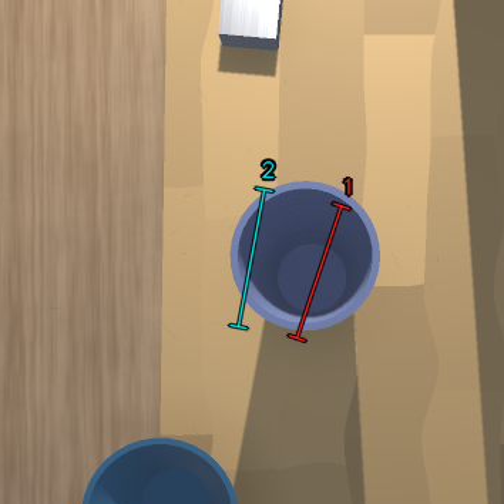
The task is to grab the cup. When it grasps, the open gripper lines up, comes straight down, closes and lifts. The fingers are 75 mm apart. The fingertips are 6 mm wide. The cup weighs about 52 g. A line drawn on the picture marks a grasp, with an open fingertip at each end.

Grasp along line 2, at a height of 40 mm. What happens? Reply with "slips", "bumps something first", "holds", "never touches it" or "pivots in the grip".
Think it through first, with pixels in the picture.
Open fingertips: (238, 326) and (264, 189)
Way in: clear.
The fingers overlap it by 43 mm from their tips.
They meet a corner or a slope.
That's too steep for friction to hold.
Answer: slips
